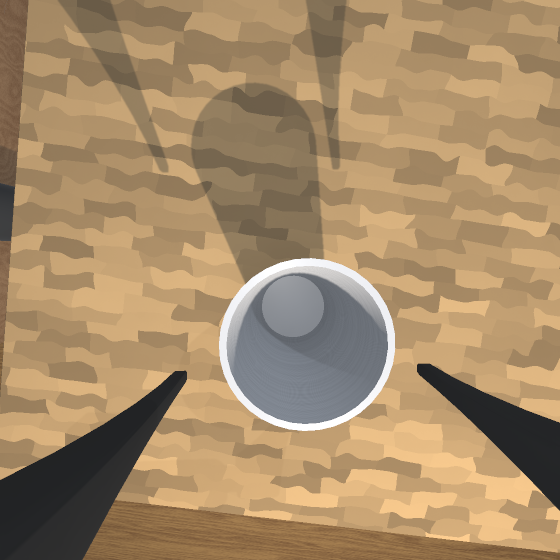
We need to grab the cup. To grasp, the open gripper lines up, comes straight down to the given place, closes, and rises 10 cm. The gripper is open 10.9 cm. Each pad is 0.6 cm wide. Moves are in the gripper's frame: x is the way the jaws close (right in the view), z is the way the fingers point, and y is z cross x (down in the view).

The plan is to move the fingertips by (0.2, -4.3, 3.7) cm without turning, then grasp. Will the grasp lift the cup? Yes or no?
No

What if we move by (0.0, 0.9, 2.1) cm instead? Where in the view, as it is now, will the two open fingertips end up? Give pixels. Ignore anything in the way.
(198, 375) and (398, 369)

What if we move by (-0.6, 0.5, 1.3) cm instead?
(182, 374) and (393, 368)

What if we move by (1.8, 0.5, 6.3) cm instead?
(239, 343) and (398, 338)
